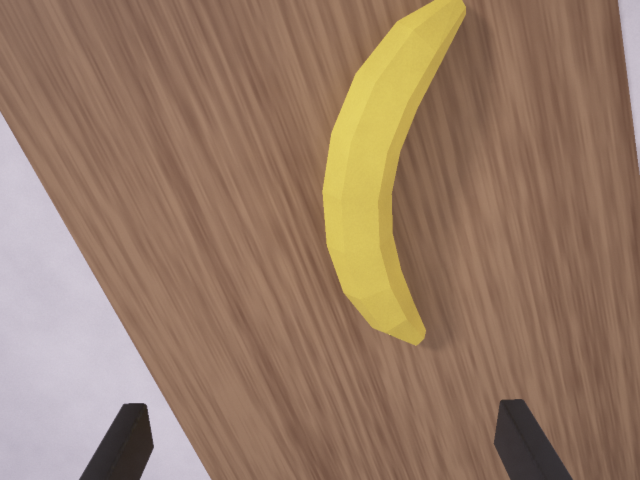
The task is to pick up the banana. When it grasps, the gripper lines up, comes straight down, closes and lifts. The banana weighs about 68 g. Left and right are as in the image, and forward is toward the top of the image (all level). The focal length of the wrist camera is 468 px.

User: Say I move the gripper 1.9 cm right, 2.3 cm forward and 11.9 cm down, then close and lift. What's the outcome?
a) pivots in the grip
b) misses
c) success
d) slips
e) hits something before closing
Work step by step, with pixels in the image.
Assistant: Open fingertips: (277, 194) and (450, 192)
Their height above the table: 0.5 cm
Way in: clear.
The fingers overlap it by 2.0 cm from their tips.
Width at the pads: 2.9 cm
Once gripped, the pads press on it head-on.
Weight: about 68 g
Center of mass: (376, 192), 0.9 cm horizontally from the middle of where it's gripped
The pads can hold that.
Answer: c

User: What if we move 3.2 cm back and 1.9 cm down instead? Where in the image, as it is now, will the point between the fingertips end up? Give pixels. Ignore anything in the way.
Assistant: (322, 466)

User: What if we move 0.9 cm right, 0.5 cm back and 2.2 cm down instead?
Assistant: (356, 382)

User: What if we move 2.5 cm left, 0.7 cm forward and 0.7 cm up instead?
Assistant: (200, 420)

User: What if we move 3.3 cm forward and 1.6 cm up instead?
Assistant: (324, 334)

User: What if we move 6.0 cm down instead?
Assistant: (322, 299)

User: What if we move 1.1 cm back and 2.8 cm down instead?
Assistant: (322, 386)
